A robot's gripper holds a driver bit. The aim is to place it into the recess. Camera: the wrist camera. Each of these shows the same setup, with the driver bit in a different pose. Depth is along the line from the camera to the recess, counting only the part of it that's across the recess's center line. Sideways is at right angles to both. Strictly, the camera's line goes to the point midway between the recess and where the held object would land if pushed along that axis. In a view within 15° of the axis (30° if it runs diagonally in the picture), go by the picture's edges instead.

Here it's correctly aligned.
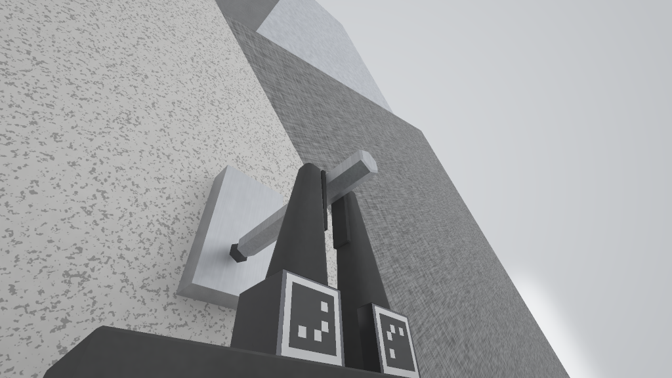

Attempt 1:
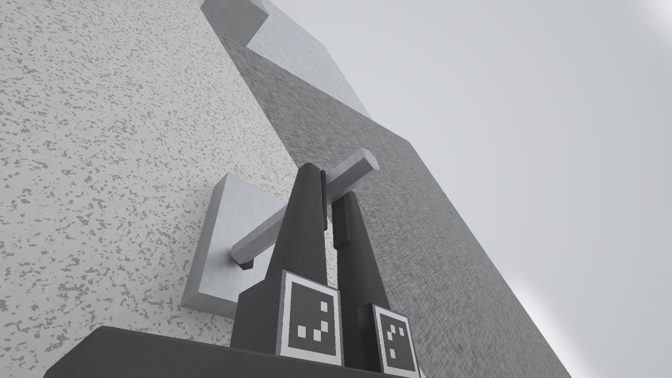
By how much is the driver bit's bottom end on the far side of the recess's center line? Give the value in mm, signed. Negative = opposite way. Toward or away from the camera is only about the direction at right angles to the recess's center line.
-2

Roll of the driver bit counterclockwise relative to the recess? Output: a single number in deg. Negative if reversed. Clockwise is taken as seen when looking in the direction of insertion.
3
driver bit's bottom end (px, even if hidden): (239, 254)
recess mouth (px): (244, 260)
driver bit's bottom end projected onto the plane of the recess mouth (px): (237, 256)

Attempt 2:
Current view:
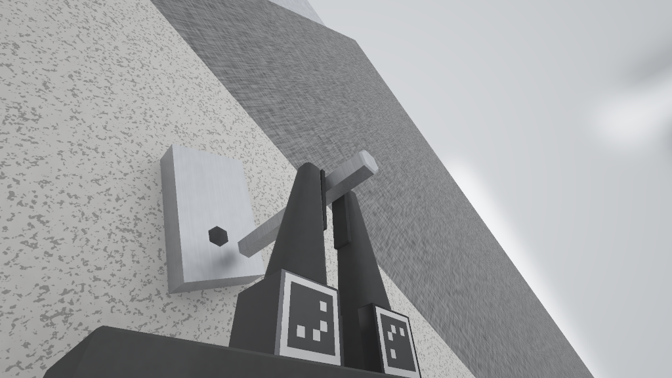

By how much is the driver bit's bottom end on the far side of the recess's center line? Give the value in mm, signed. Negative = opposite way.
2

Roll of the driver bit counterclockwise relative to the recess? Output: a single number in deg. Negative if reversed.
0
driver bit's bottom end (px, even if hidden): (246, 248)
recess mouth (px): (218, 236)
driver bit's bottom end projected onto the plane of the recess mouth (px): (238, 253)

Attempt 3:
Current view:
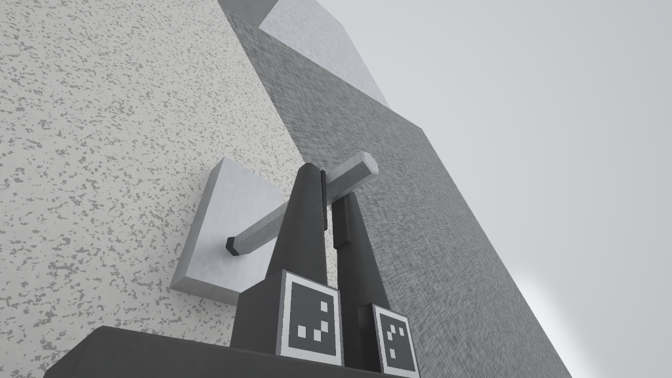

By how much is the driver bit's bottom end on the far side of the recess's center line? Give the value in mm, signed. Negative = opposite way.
2

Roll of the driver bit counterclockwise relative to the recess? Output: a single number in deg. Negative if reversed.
0
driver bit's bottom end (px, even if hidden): (241, 245)
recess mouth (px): (235, 245)
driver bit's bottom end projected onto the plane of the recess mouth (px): (239, 246)

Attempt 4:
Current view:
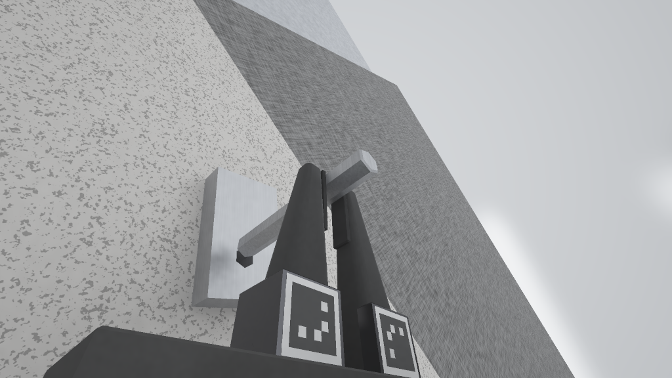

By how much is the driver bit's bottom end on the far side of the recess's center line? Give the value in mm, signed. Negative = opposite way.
-3

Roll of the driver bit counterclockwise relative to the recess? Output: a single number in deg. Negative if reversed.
-11
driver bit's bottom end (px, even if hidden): (245, 247)
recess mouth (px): (244, 257)
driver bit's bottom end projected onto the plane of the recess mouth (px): (235, 254)

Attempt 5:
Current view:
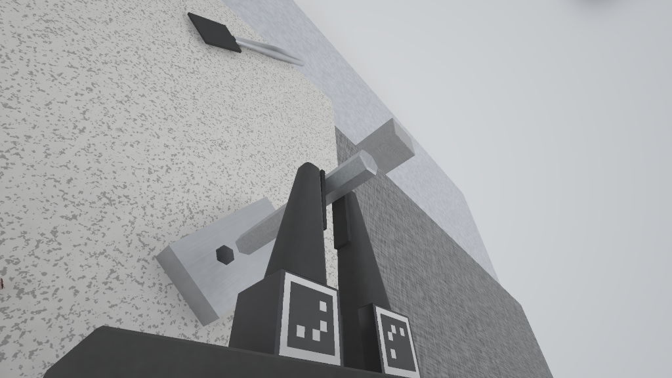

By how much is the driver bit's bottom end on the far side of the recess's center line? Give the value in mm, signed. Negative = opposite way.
-1

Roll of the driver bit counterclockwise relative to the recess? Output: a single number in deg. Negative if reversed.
16
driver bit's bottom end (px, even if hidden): (244, 245)
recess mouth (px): (225, 254)
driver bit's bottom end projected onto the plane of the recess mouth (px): (226, 258)
